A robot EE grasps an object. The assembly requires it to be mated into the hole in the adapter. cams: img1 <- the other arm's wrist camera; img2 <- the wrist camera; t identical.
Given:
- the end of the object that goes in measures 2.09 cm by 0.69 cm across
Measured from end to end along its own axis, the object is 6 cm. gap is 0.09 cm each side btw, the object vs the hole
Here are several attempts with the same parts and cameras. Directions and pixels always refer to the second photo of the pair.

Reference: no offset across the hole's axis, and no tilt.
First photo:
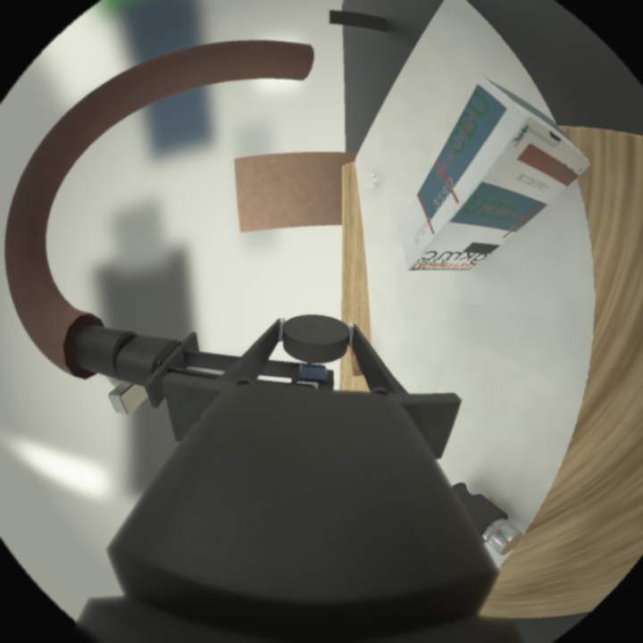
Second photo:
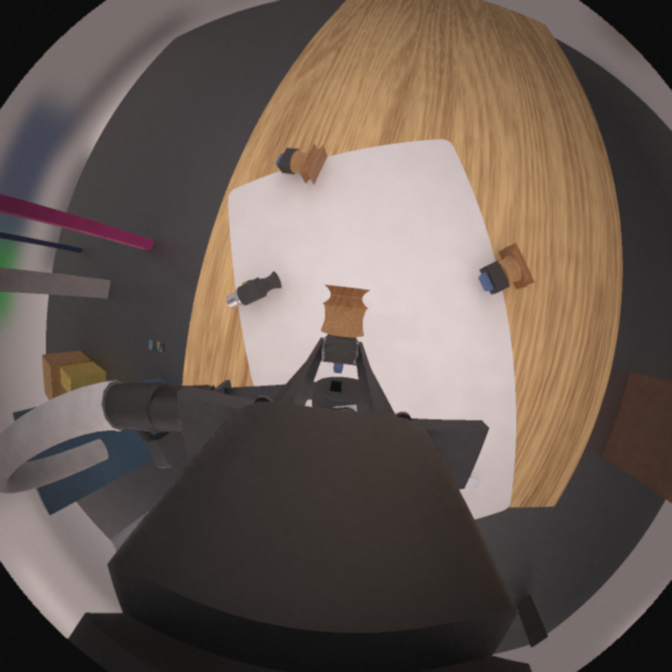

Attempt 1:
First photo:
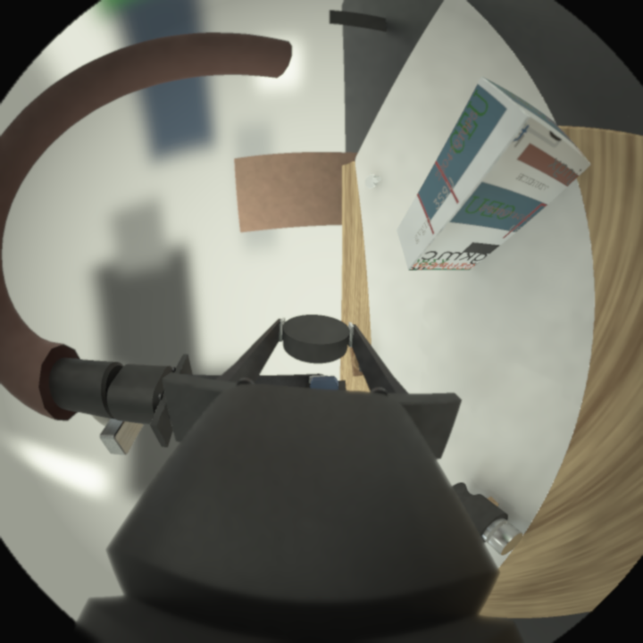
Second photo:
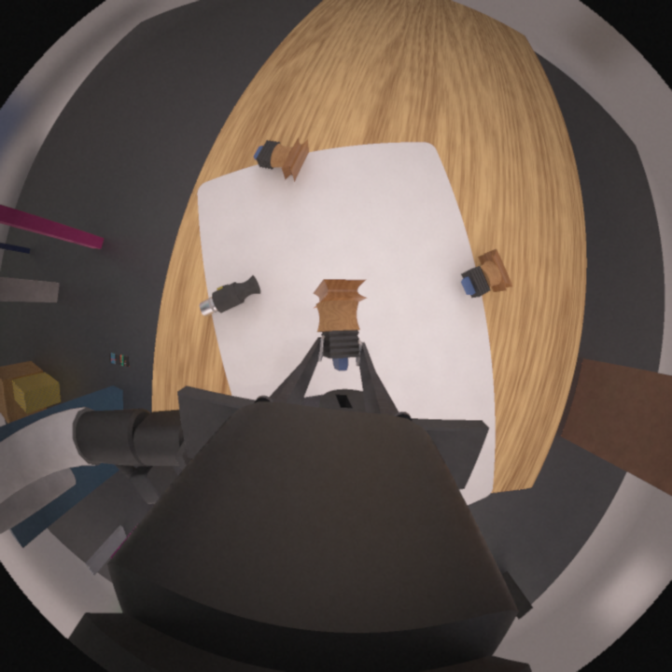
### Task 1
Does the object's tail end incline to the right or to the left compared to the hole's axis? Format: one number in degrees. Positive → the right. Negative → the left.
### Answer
-9.6
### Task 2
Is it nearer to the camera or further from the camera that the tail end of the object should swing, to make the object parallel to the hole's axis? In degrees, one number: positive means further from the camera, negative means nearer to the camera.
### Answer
-10.4
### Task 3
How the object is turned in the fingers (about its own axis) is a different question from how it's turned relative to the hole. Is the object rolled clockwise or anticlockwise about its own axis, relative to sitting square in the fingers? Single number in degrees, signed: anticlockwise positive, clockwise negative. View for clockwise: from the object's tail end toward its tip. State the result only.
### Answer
+14.0
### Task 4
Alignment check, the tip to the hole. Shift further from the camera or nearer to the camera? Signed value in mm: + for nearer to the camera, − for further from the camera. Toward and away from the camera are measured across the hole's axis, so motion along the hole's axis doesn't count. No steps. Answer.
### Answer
+7
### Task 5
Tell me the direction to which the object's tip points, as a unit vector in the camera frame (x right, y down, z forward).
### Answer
[0.05, 1.00, -0.01]

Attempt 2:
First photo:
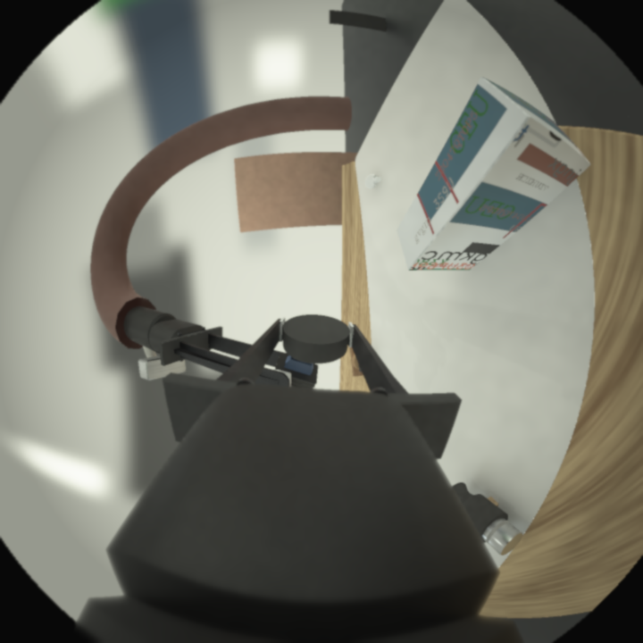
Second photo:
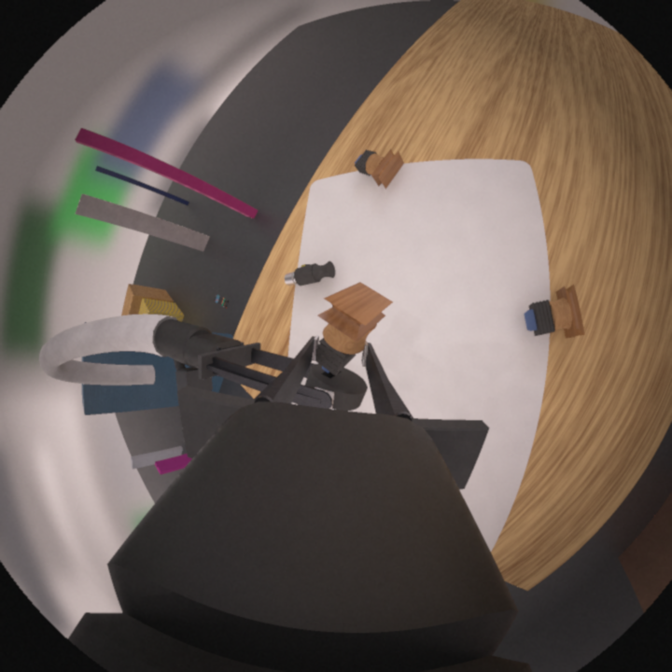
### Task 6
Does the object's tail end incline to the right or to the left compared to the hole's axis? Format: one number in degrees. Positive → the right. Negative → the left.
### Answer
+5.1
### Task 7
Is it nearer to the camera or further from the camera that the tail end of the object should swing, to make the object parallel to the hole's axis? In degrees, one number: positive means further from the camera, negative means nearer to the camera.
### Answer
+19.6
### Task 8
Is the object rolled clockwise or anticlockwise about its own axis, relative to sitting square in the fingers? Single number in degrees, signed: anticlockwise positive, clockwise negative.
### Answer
-26.3
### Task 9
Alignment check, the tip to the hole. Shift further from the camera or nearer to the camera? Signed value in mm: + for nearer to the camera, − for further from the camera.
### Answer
-9
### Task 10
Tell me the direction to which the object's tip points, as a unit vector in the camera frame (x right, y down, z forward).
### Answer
[-0.36, 0.76, 0.55]

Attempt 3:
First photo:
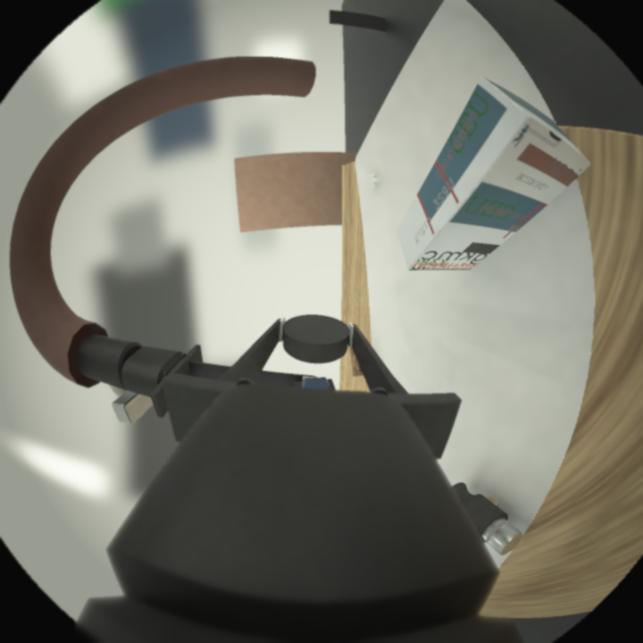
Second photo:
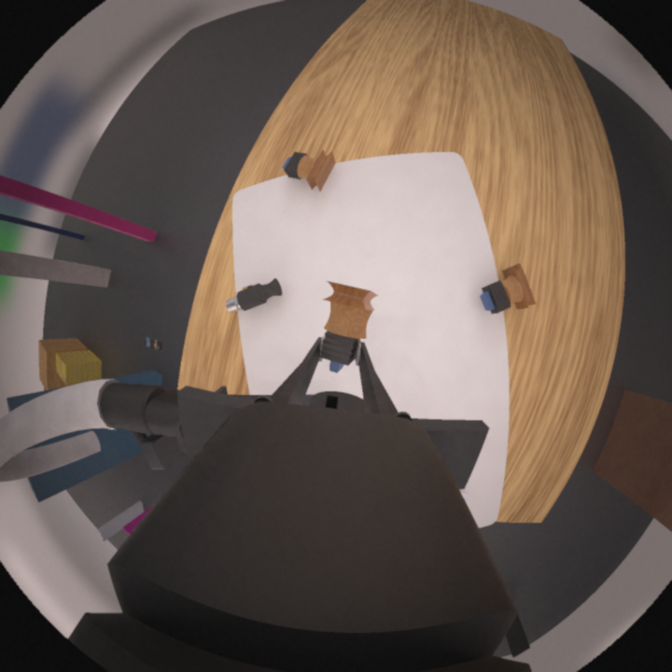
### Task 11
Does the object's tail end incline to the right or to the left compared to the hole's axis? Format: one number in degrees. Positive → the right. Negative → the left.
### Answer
+3.5
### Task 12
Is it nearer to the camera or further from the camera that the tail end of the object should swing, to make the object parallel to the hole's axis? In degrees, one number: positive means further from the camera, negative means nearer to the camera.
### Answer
-1.0
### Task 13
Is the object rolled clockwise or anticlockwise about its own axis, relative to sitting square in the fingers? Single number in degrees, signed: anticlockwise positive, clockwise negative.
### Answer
-12.6
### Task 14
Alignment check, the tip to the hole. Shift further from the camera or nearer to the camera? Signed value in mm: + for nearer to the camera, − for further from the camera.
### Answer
+2
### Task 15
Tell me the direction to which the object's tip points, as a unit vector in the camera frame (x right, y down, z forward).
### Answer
[-0.23, 0.96, 0.15]
